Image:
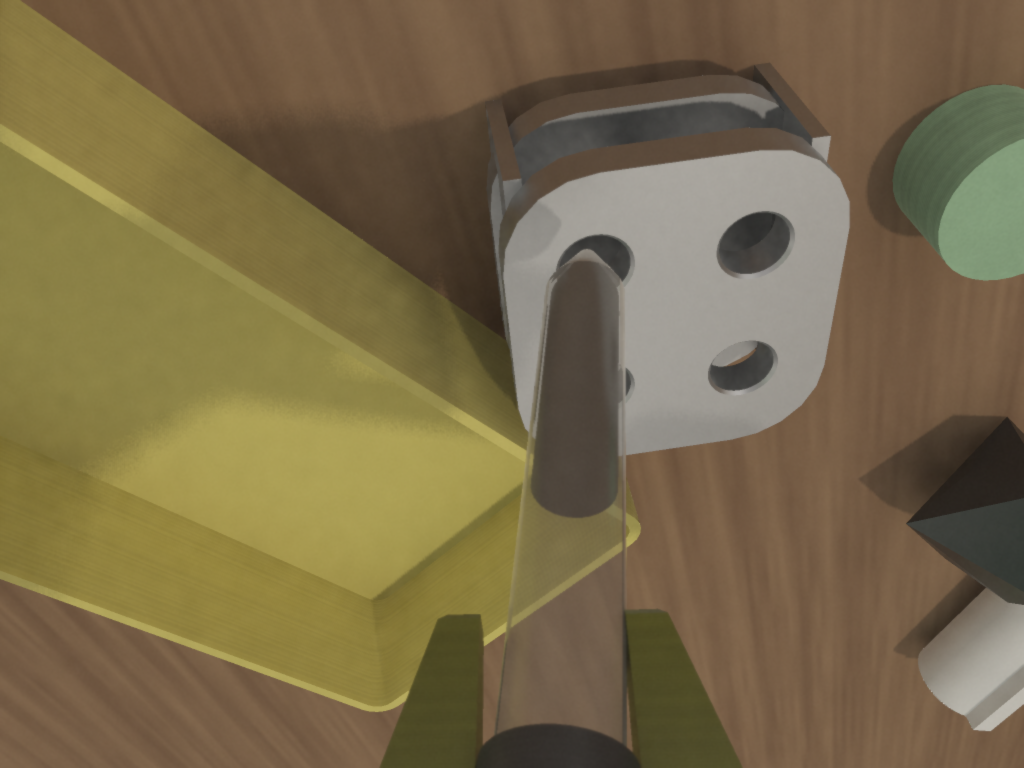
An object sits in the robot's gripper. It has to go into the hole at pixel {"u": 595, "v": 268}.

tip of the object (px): (587, 257)
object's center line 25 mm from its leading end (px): (581, 361)
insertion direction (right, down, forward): [-0.12, -0.66, 0.75]
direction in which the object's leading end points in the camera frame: [0.09, -0.64, 0.77]
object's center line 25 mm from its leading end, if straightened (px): (621, 365)
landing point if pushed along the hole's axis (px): (573, 216)
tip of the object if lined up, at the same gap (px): (609, 310)
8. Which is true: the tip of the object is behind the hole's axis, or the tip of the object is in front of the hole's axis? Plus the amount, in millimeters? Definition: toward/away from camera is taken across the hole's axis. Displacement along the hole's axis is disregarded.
11 mm in front
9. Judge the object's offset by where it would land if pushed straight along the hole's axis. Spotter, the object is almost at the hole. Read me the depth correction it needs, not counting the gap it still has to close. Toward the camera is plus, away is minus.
-11 mm
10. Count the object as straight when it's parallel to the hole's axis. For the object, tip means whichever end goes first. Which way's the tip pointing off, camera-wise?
Away from the camera.
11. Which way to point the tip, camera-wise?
Toward the camera.
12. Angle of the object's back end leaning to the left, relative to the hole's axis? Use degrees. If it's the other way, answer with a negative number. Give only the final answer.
10.8
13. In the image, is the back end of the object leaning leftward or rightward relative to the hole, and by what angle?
Leftward, 10.8°
